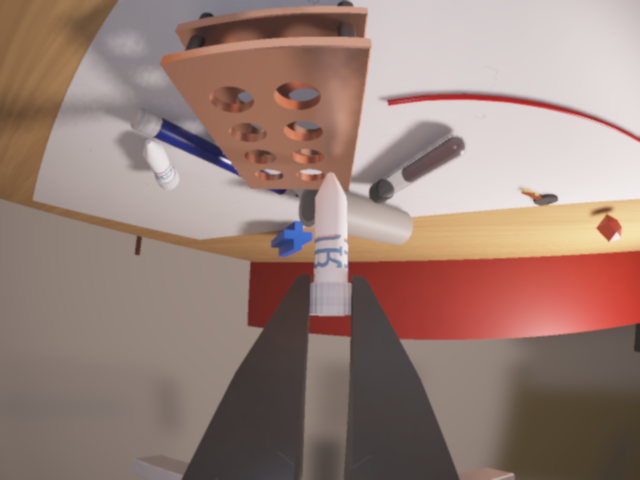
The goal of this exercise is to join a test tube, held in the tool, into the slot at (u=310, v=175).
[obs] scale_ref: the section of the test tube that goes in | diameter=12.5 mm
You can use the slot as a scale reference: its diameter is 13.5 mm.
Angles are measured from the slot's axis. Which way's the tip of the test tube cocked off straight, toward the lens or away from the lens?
Away
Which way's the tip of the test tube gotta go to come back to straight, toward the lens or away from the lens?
Toward
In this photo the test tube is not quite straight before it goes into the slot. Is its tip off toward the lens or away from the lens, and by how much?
Away from the lens, 6°
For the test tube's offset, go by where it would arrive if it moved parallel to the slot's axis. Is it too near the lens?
Yes
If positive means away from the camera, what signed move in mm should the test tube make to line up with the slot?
+12.3 mm
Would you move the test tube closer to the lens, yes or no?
No
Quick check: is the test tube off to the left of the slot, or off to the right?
It's off to the right.
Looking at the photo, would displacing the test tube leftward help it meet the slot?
Yes
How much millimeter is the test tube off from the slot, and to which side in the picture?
8.8 mm to the right
